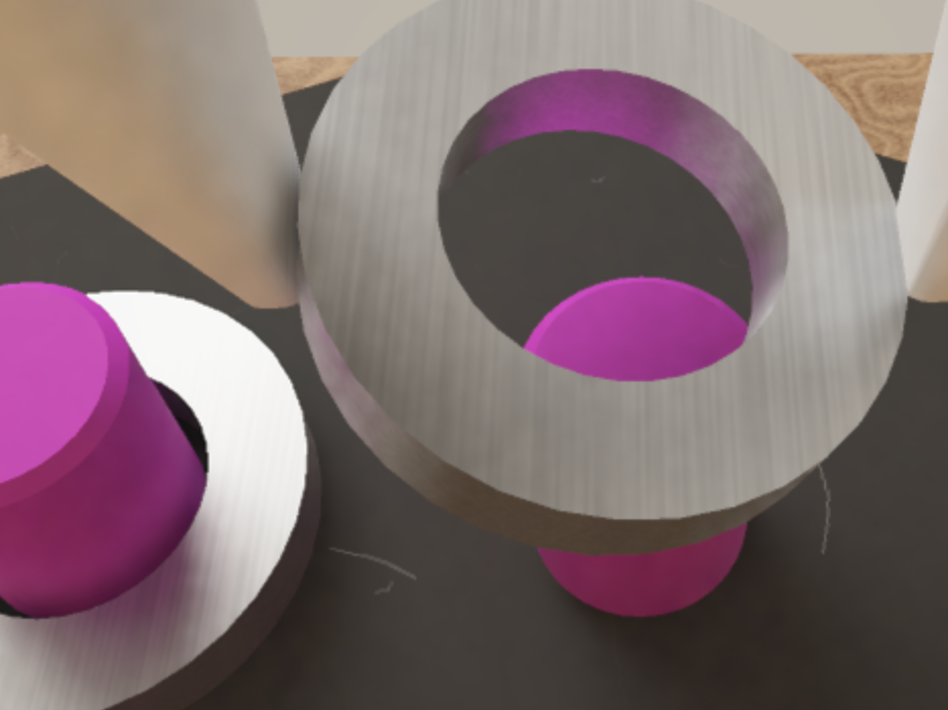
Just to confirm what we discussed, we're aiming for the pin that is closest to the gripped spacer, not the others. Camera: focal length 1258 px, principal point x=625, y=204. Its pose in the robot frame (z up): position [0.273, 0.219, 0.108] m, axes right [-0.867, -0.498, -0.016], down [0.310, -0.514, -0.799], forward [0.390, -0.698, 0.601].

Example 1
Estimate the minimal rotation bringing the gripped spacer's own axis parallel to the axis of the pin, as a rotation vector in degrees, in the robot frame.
[5, 3, -13]
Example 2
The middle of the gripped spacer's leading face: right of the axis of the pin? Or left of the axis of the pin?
left
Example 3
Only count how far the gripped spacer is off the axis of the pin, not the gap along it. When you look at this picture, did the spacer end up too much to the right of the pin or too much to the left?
left
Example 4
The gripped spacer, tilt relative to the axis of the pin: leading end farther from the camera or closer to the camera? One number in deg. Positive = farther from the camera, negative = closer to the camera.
6
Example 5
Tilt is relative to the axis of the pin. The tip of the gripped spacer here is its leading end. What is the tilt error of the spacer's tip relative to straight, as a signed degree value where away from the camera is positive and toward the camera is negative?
+6°
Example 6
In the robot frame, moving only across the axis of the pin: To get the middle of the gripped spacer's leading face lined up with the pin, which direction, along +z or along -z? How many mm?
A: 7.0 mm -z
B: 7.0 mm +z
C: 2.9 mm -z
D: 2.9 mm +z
C
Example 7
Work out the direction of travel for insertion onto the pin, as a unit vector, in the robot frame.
[0.51, -0.86, 0.00]
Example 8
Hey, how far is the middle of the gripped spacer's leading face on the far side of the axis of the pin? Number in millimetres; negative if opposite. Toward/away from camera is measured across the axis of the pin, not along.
2.8
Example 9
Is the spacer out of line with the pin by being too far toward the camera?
No
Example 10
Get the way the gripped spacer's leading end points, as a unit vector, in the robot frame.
[0.68, -0.73, 0.10]
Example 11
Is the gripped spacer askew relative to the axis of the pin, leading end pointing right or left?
left
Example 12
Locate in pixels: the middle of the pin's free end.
x=644, y=376
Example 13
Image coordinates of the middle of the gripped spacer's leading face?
x=593, y=268
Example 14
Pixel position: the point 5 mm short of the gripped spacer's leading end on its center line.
x=605, y=242
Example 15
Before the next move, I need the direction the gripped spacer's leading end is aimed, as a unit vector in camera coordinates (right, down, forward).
[-0.23, 0.51, 0.83]
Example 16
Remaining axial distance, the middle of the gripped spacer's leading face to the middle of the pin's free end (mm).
14.7 mm
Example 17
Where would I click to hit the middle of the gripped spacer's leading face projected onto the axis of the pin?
x=647, y=295
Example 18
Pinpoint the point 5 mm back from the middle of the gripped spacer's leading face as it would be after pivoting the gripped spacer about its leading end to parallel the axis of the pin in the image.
x=592, y=236
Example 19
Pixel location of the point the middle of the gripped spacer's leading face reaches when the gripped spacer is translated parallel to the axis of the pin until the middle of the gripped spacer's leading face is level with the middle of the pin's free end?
x=595, y=351
